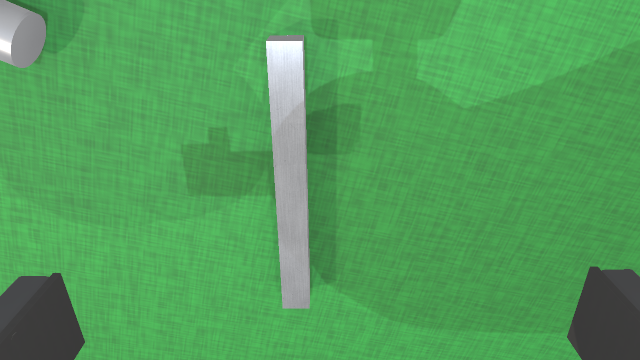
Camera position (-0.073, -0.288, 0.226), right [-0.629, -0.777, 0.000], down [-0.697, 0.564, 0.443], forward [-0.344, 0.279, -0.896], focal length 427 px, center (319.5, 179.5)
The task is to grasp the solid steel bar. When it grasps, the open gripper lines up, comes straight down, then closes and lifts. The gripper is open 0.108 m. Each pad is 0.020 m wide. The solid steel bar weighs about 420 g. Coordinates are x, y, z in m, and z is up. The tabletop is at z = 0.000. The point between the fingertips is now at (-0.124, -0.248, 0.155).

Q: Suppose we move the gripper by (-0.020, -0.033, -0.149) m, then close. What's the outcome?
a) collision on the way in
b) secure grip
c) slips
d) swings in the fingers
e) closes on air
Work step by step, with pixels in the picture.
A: Open fingertips: (291, 97) and (498, 94)
Their height above the table: 0.006 m
Way in: a finger hits the solid steel bar at (290, 121).
Answer: a
